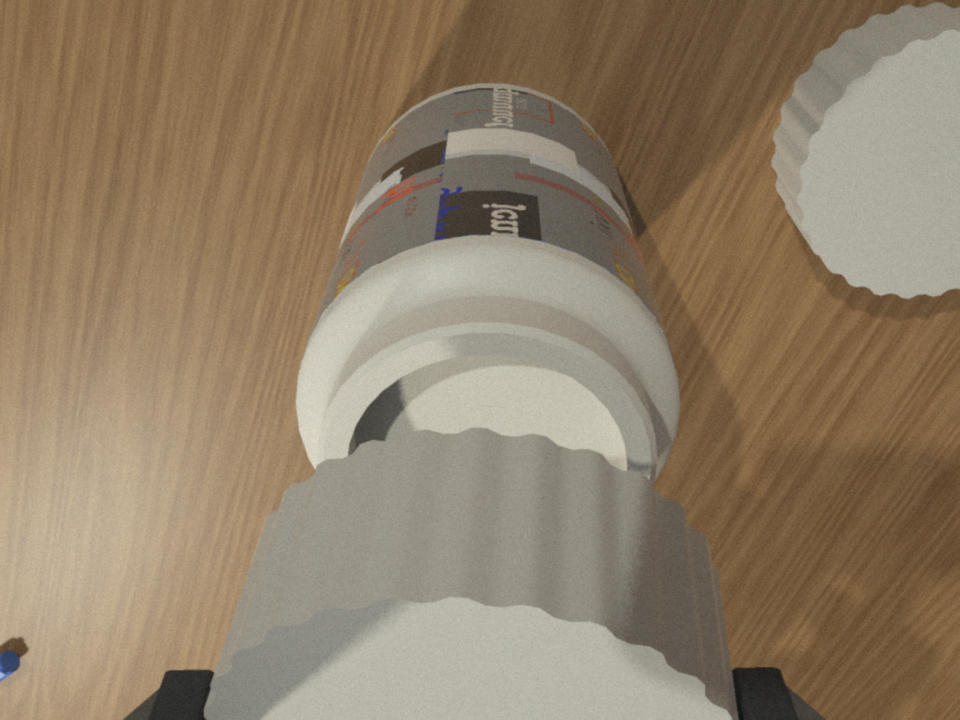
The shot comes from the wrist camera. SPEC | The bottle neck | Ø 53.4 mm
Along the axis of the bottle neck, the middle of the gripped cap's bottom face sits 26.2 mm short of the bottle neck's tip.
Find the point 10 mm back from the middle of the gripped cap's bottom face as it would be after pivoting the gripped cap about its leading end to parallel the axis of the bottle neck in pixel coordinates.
[484, 653]
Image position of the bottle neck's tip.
[486, 473]
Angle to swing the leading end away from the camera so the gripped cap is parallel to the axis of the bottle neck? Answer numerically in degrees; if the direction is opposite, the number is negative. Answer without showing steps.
8
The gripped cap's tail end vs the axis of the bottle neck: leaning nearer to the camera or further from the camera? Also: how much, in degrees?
8 degrees further
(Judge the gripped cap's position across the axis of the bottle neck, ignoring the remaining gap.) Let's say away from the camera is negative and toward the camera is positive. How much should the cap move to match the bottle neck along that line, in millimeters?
-0.7 mm
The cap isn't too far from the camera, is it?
No, it isn't.
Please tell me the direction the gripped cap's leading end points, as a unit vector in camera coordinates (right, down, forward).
[0.08, -0.63, 0.77]
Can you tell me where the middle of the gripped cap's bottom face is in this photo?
[485, 594]
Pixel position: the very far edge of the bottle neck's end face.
[485, 591]
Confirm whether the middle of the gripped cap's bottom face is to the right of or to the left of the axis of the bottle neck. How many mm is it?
0.0 mm
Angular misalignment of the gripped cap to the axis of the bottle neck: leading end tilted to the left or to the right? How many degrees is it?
4 degrees right
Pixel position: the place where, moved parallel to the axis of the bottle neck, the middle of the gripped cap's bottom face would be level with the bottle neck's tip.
[486, 470]
